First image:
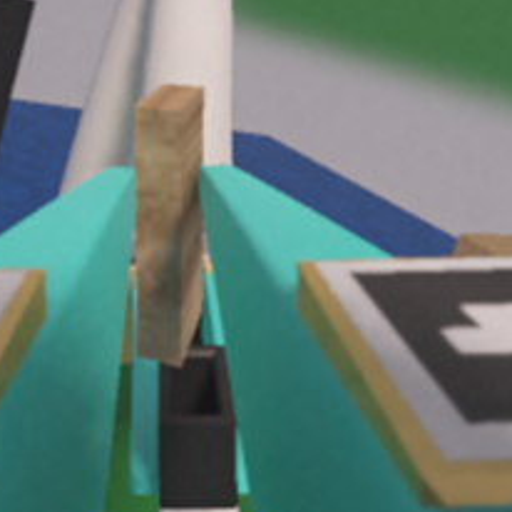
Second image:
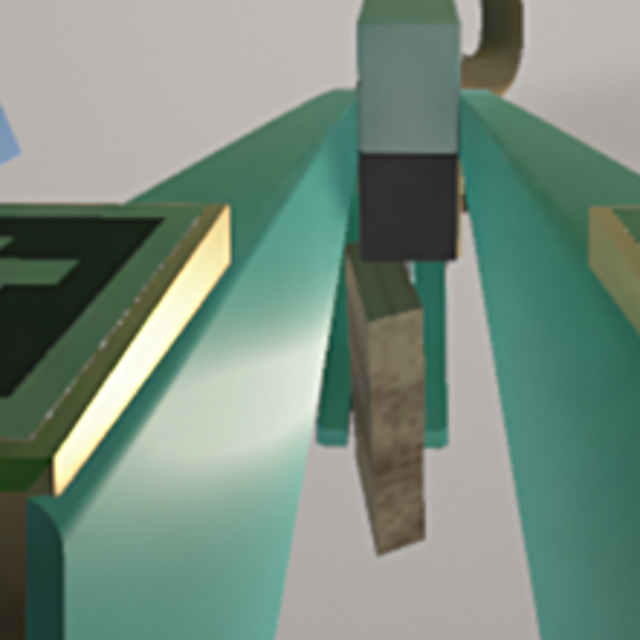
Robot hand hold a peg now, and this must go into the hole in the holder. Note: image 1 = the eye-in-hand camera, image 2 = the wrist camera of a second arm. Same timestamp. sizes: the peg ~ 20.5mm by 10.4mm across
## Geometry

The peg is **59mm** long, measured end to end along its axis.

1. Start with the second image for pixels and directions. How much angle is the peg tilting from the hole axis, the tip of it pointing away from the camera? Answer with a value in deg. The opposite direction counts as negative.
-6
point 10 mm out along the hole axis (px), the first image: (193, 340)
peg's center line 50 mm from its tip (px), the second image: (387, 465)
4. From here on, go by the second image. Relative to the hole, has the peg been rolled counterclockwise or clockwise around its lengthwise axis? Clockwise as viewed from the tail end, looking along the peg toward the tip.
clockwise
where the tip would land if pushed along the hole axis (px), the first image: (172, 374)
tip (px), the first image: (171, 331)
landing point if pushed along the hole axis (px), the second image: (381, 222)
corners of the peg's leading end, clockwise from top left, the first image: (163, 301), (201, 309), (180, 367), (136, 356)
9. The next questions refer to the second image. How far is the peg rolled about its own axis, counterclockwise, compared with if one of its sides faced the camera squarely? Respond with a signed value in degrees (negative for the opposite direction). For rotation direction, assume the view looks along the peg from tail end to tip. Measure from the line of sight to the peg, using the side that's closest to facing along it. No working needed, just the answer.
-13
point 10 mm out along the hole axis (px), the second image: (408, 262)
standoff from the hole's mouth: 11.0 mm
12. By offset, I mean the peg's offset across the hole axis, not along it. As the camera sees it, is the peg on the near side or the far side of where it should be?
the near side
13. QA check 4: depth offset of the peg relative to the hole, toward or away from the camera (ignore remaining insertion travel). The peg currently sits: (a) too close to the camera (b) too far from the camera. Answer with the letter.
a
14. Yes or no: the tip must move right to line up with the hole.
yes
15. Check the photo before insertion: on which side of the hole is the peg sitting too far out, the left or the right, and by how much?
The left, 5.4 mm
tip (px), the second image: (381, 274)
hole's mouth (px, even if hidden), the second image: (408, 216)
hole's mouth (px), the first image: (194, 380)
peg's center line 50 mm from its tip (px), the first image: (171, 134)
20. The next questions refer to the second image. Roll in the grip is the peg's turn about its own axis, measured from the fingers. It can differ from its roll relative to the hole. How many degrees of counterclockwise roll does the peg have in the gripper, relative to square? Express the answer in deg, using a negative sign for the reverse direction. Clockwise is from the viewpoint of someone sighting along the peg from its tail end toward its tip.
-17
